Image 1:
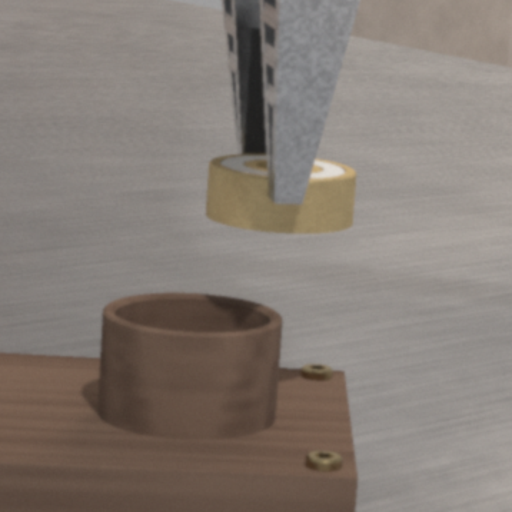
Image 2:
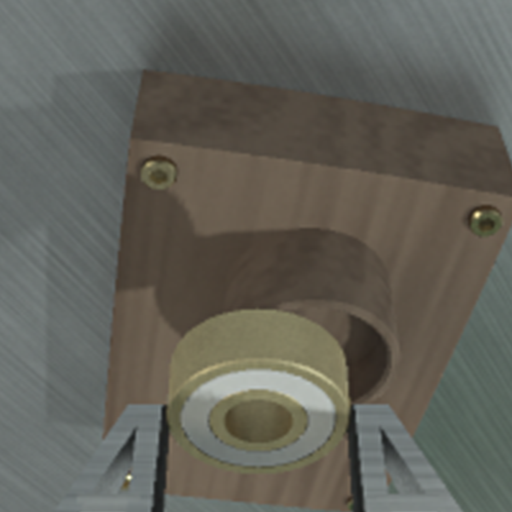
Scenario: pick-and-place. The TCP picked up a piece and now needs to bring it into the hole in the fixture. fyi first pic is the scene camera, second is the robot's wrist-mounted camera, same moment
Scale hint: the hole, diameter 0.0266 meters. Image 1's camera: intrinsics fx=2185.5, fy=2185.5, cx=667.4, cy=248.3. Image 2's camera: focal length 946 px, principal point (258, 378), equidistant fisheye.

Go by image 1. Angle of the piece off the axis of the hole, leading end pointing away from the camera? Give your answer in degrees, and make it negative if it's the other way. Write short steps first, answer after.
Leading end at (279, 218)
10 mm back along its center line: (283, 164)
If it were straight, that would be at (283, 164)
The difference has a component of 0.0 px farther from the camera
At about 0.94 px/mm, that's 0.0 / 0.94 = 0.0 mm
Its back end leans asin(0.0 / 10) = 0° that way
Answer: 0

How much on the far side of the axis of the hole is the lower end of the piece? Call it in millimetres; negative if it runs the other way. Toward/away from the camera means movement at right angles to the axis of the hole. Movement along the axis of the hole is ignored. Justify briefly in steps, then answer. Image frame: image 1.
Image 1: leading end at (279, 218), hole at (193, 312)
Image 2: leading end at (258, 371), hole at (311, 365)
Let g be the gap along the axis, d the offset away from image 1's camera, and s the offset to the right in image 1
s ≈ 13.9 mm
In image 1 it looks 17.7 mm out along the axis: 0.97 g + 0.24 d = 17.7
In image 2 it looks -7.9 mm across the axis (right is positive): -0.97 d + 0.25 s = -7.9
Solving: g = 15.3 mm, d = 11.7 mm
Answer: 11.7
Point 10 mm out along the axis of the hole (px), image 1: (197, 256)
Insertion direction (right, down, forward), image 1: [-0.10, 0.98, 0.19]
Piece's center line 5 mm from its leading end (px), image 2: (258, 397)
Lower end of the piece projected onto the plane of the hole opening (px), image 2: (258, 299)
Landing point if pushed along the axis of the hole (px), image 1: (273, 302)

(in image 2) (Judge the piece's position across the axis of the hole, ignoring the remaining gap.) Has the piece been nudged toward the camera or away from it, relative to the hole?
Toward it

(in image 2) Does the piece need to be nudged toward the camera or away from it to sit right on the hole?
Away from it
